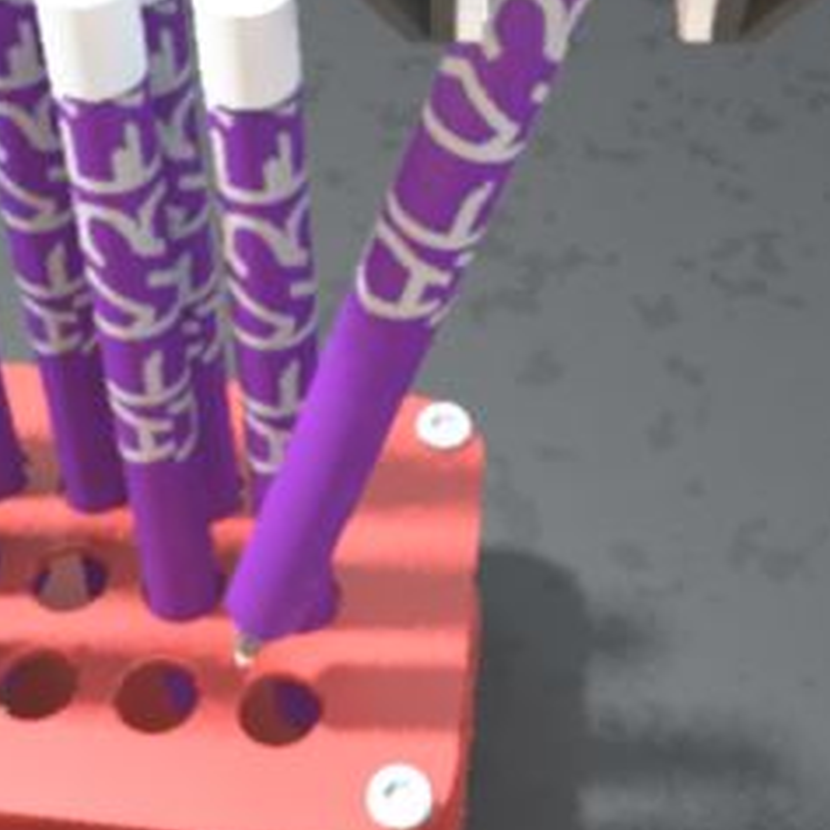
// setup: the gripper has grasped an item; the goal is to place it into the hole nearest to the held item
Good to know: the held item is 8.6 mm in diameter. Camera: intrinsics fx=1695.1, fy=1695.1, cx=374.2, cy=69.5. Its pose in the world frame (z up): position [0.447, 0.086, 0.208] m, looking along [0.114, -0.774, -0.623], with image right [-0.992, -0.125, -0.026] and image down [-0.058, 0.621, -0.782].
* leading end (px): (241, 661)
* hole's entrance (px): (279, 706)
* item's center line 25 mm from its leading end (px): (299, 527)
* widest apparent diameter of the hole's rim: 85 px
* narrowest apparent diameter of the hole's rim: 76 px
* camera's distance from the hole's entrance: 20.2 cm
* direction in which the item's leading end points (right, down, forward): [-0.28, 0.75, 0.60]
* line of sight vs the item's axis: 34 degrees
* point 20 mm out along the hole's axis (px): (267, 602)
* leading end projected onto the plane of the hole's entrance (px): (246, 693)

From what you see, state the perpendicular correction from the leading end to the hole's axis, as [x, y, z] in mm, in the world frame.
[-4.0, 1.2, 0.0]

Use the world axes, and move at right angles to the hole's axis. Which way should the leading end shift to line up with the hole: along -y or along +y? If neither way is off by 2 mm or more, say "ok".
ok

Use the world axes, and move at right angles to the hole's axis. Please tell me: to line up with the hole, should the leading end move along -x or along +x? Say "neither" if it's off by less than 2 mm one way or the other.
-x

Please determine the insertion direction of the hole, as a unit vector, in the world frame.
[0.00, 0.00, -1.00]

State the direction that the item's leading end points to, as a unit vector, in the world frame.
[0.30, 0.04, -0.95]

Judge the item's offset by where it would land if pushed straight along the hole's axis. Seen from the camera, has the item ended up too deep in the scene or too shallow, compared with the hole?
Too deep

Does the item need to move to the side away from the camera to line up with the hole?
No

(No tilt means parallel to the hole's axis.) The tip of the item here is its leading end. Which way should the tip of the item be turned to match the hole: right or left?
Right

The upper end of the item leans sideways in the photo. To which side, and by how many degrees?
Right, 18°
